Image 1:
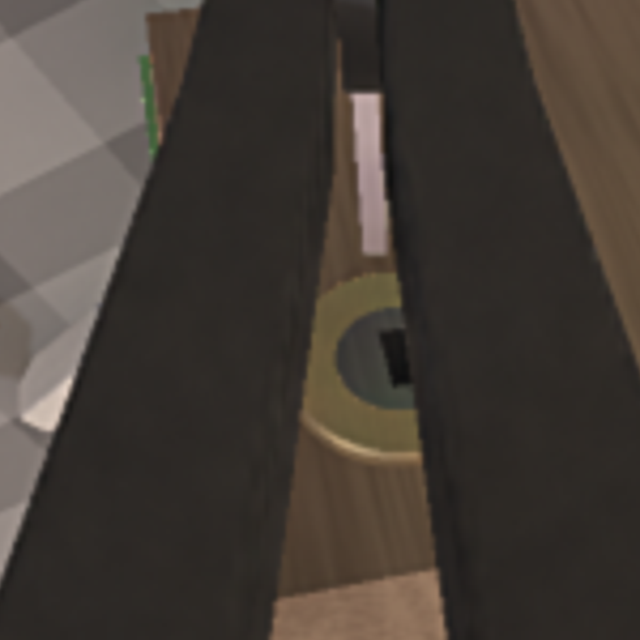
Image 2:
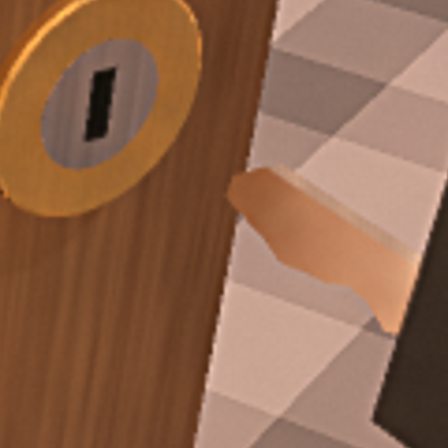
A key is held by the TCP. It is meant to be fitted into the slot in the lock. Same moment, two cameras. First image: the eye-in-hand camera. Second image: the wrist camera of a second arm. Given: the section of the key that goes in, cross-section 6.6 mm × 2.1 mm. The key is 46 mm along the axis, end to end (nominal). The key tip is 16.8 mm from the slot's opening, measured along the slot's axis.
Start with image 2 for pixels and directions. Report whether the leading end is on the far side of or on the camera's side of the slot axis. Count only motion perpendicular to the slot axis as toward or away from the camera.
far side
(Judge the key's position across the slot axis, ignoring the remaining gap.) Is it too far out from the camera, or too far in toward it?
Too far out from the camera, 2 mm.
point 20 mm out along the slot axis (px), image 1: (399, 218)
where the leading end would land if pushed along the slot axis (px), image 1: (375, 361)
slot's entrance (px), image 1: (397, 357)
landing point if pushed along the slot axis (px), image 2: (120, 98)
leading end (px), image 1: (375, 246)
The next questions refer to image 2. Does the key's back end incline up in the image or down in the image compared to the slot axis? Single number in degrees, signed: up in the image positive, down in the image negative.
2
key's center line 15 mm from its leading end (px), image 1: (368, 131)
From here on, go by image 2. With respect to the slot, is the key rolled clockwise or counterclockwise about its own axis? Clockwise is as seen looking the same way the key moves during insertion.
clockwise
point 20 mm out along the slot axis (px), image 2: (241, 209)
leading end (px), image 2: (238, 185)
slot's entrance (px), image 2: (99, 104)
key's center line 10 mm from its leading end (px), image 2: (319, 240)
